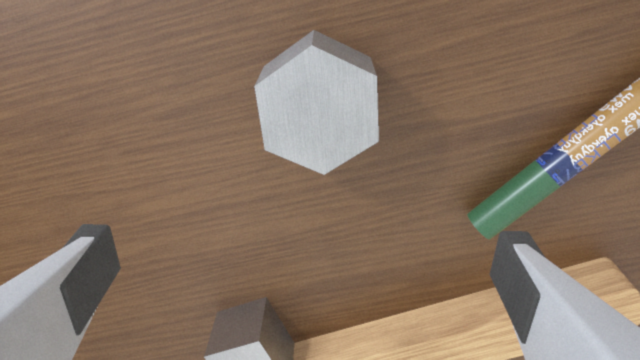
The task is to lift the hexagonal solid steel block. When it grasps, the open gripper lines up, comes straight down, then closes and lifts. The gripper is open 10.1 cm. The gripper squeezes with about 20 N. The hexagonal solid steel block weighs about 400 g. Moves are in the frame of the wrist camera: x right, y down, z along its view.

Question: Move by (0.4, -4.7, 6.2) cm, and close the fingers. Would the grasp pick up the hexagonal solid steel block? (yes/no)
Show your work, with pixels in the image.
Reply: Open fingertips: (194, 108) and (445, 111)
Their height above the table: 2.0 cm
Way in: clear.
The fingers overlap it by 0.8 cm from their tips.
Width at the pads: 4.6 cm
Once gripped, the pads press on it about 5° from head-on.
Weight: about 400 g
Center of mass: (319, 102), 0.1 cm horizontally from the middle of where it's gripped
The pads can hold that.
Answer: yes

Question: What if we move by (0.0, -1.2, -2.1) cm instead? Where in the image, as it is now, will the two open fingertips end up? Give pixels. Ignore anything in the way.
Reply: (73, 207) and (530, 215)

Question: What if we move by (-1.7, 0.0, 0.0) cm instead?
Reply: (53, 247) and (429, 253)

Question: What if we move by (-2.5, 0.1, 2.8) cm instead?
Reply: (79, 238) and (385, 243)

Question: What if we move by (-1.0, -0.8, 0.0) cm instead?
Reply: (79, 217) and (456, 223)

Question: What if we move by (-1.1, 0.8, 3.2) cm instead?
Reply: (125, 255) and (423, 261)

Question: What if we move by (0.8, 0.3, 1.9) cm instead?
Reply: (169, 248) and (495, 254)
